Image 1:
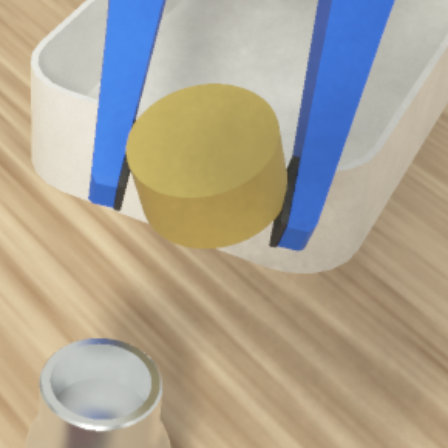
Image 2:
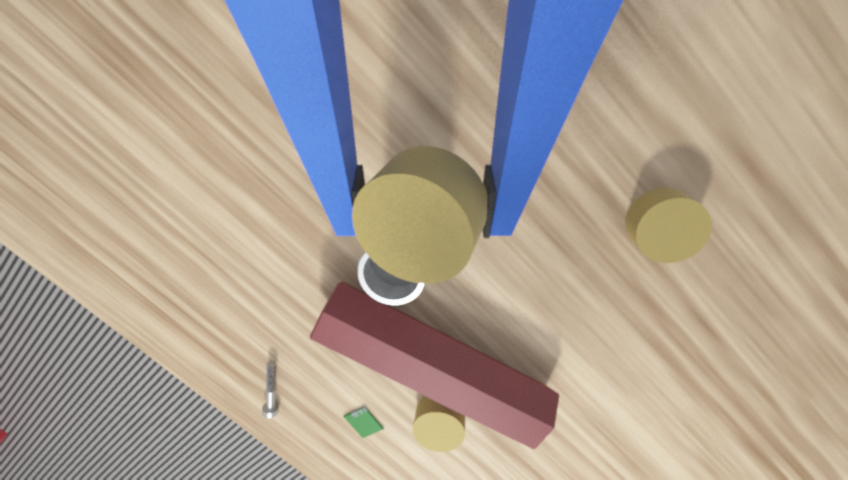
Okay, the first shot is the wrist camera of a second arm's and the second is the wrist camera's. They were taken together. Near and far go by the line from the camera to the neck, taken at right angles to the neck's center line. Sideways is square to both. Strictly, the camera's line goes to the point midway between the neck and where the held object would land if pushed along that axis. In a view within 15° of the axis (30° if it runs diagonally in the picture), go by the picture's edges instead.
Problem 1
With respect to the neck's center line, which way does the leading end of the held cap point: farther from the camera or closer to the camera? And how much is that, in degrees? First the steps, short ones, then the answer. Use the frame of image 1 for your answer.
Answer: Leading end at [214, 191]
10 mm back along its center line: [207, 163]
If it were straight, that would be at [218, 157]
The difference has a component of 5.0 px closer to the camera
At about 2.69 px/mm, that's 5.0 / 2.69 = 1.9 mm
Its rear end leans asin(1.9 / 10) = 11° that way, so its leading end points farther from the camera
So: Farther, 11 degrees
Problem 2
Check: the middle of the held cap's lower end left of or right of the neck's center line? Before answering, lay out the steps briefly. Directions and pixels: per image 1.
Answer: Leading end at [214, 191], neck at [100, 380]
Gap along the axis ≈ 26.5 mm
Pushed straight on, it lands at [204, 275]
Its miss has a component of 94.5 px right
Scale that way ≈ 4.27 px/mm
Offset = 94.5 / 4.27 = 22.1 mm
So: Right
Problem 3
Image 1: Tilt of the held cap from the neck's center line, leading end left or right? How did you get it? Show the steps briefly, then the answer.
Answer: Leading end at [214, 191]
10 mm back along its center line: [207, 163]
If it were straight, that would be at [218, 157]
The difference has a component of 10.5 px left
At about 4.47 px/mm, that's 10.5 / 4.47 = 2.3 mm
Its rear end leans asin(2.3 / 10) = 13° that way, so its leading end points right
So: Right
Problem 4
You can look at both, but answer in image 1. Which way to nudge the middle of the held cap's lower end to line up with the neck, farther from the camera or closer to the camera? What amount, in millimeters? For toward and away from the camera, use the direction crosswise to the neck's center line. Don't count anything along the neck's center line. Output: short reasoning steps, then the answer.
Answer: Image 1: leading end at [214, 191], neck at [100, 380]
Image 2: leading end at [432, 200], neck at [391, 275]
Let g be the gap along the axis, d the offset away from image 1's camera, and s the offset to the right in image 1
s ≈ 22.1 mm
In image 1 it looks 44.8 mm out along the axis: 0.67 g + 0.74 d - 0.04 s = 44.8
In image 2 it looks -25.0 mm out along the axis: 0.49 g - 0.78 d - 0.39 s = -25.0
Solving: g = 26.6 mm, d = 37.7 mm
So: Closer, 37.7 mm
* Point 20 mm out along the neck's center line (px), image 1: [103, 317]
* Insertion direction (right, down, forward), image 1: [0.01, 0.75, 0.66]
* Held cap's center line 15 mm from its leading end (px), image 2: [414, 226]
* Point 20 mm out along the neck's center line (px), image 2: [380, 301]
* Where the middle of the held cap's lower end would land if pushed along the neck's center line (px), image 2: [440, 178]
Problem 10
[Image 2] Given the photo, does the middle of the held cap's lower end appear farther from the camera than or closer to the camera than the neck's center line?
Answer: Closer
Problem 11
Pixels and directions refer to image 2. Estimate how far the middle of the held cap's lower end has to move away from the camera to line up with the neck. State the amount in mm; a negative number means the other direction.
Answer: 43.7
